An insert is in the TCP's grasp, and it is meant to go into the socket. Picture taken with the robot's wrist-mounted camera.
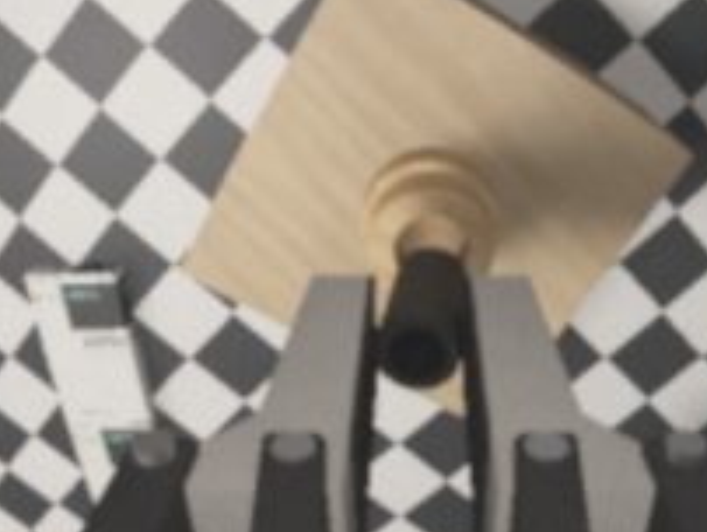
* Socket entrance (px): [430, 251]
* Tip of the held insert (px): [431, 281]
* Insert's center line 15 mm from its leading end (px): [424, 318]
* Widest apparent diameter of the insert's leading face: 74 px
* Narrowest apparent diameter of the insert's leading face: 67 px
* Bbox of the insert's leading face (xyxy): [395, 246, 469, 314]
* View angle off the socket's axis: 23.7°
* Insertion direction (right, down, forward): [0.00, -0.48, 0.88]
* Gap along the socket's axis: 9.5 mm
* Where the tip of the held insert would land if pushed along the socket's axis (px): [431, 260]
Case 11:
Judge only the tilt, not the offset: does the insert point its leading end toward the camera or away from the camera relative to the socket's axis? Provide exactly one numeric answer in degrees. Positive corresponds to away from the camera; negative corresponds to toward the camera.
2.0
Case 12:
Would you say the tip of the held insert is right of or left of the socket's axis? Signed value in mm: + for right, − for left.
0.0
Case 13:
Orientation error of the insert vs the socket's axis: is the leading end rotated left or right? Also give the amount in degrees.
Right, 5.5°
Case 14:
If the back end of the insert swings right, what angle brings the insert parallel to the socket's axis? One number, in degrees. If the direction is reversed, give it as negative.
5.5
